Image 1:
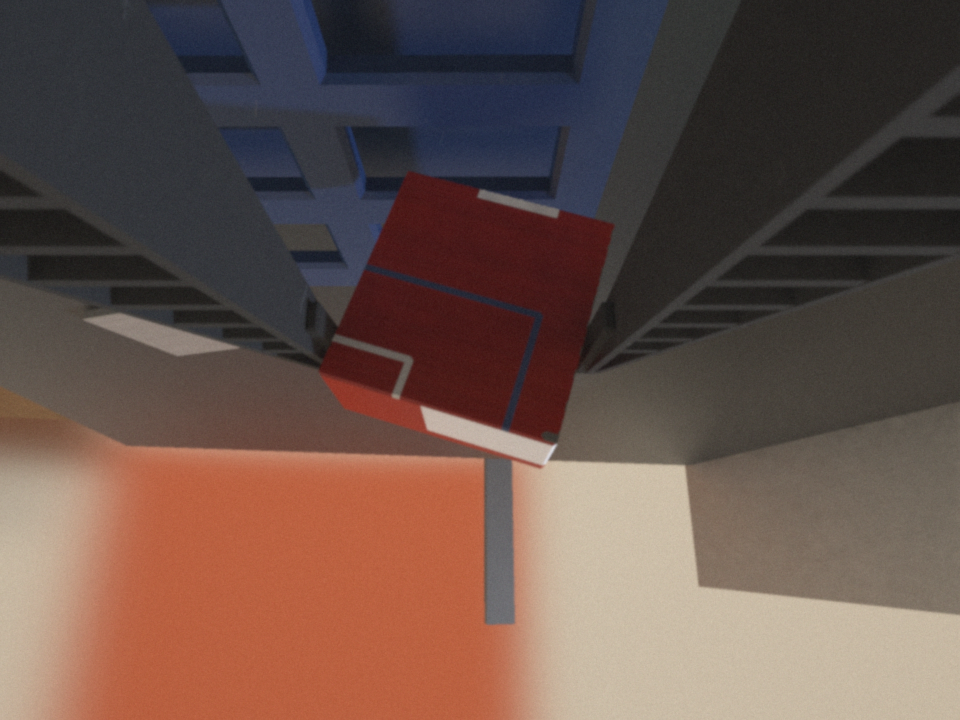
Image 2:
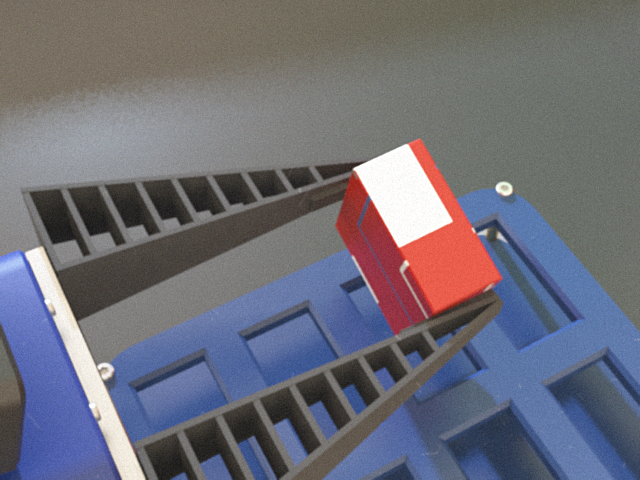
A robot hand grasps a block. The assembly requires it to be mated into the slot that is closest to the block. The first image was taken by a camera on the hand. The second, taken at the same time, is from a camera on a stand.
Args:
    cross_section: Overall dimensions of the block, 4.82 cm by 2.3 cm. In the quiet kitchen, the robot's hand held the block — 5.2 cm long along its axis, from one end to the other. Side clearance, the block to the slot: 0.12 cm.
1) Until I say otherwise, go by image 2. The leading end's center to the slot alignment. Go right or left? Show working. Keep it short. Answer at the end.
Leading end at [396, 272], slot at [412, 325]
Gap along the axis ≈ 17.0 mm
Pushed straight in, it lands at [393, 297]
Its miss has a component of 22.6 px left
Scale that way ≈ 2.83 px/mm
Offset = 22.6 / 2.83 = 8.0 mm
So: right
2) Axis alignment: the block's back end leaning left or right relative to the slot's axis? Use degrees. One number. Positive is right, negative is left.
+8
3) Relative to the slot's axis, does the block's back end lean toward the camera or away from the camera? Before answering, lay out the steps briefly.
Leading end at [396, 272]
50 mm back along its center line: [425, 225]
If it were straight, that would be at [408, 181]
The difference has a component of 36.5 px toward the camera
At about 2.7 px/mm, that's 36.5 / 2.7 = 13.5 mm
Its back end leans asin(13.5 / 50) = 16° that way, so its leading end points away from the camera
So: toward
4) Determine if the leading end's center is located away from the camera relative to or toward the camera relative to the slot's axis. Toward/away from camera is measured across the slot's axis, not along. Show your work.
Image 2: leading end at [396, 272], slot at [412, 325]
Image 1: leading end at [507, 225], slot at [455, 166]
Let g be the gap along the axis, d the offset away from image 2's camera, and s the offset to the right in image 2
s ≈ -8.0 mm
In image 2 it looks 17.1 mm out along the axis: 0.5 g + 0.87 d + 0.02 s = 17.1
In image 1 it looks 13.2 mm out along the axis: 0.8 g + 0.35 d + 0.49 s = 13.2
Solving: g = 17.0 mm, d = 10.1 mm
So: away
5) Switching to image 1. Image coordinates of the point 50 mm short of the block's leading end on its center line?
[441, 414]
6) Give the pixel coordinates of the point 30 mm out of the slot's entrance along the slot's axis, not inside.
[453, 273]
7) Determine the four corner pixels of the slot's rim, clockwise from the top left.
[342, 131], [562, 130], [549, 196], [364, 196]
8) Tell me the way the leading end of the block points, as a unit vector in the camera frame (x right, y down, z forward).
[0.30, -0.88, 0.36]
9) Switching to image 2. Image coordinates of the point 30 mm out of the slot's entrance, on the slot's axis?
[420, 280]
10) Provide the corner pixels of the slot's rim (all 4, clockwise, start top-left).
[345, 286], [405, 258], [483, 367], [419, 400]
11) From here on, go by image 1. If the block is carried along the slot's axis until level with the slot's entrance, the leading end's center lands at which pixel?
[506, 166]
